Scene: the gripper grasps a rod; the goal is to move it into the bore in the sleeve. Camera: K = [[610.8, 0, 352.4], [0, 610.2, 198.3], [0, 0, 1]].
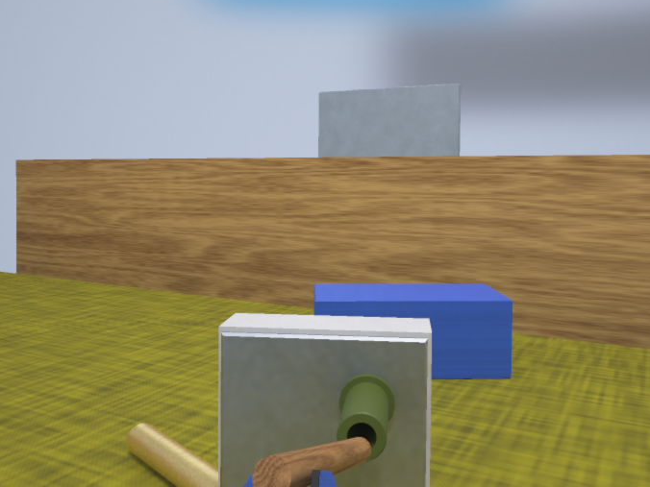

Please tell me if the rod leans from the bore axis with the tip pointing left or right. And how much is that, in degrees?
10° right

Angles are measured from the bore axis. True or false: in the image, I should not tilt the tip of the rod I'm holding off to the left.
False

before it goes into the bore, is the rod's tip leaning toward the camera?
no

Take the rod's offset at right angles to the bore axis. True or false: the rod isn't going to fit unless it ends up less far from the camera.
False
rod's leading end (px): (359, 450)
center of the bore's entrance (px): (361, 437)
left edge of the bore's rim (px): (346, 434)
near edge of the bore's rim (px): (363, 422)
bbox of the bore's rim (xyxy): [346, 422, 376, 452]
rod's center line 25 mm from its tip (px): (338, 456)
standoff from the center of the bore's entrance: 10 mm
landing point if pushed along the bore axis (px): (361, 434)
